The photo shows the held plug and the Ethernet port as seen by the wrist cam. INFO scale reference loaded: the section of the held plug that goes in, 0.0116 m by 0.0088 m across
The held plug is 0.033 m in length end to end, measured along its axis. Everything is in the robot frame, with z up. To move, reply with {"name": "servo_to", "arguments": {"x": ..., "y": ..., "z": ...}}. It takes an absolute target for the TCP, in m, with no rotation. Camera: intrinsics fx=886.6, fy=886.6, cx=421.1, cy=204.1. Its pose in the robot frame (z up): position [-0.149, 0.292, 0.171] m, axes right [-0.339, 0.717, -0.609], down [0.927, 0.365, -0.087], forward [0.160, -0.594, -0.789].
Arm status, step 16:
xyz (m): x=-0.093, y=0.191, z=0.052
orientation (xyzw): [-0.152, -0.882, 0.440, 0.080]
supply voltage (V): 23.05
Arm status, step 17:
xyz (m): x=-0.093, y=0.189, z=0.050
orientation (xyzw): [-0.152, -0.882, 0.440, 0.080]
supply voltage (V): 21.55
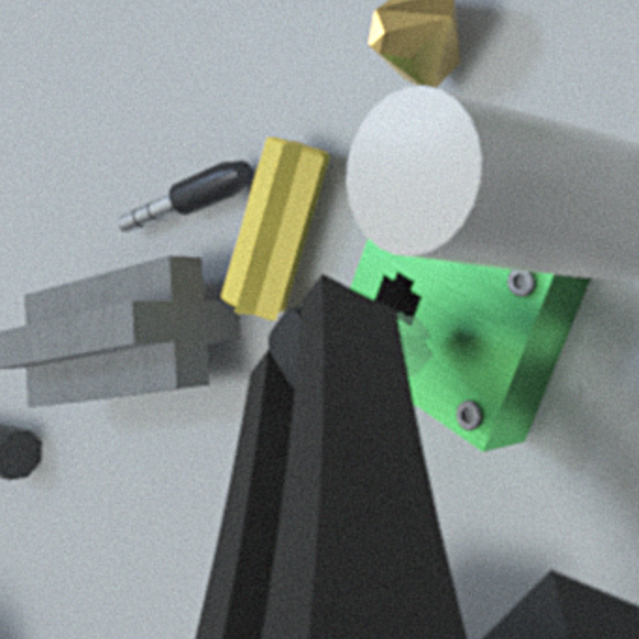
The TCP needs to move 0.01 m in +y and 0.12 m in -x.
{"name": "servo_to", "arguments": {"x": -0.213, "y": 0.199, "z": 0.050}}
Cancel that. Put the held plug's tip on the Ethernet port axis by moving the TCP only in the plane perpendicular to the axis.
{"name": "servo_to", "arguments": {"x": -0.097, "y": 0.175, "z": 0.050}}
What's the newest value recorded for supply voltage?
21.55 V
